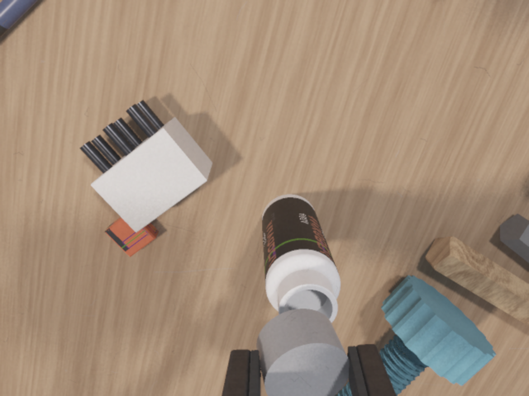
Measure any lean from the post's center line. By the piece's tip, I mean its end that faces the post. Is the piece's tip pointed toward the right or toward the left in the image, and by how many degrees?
Toward the left, 8°
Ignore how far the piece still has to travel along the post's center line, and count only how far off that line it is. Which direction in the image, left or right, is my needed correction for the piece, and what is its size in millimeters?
Right, 5.4 mm
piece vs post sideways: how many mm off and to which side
5.4 mm, left
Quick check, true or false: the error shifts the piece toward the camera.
False
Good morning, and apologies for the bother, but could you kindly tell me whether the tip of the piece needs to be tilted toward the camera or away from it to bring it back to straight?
Away
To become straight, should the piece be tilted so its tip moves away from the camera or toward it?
It should be tilted so its tip moves away from the camera.
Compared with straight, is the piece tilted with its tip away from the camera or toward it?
It's tilted with its tip toward the camera.
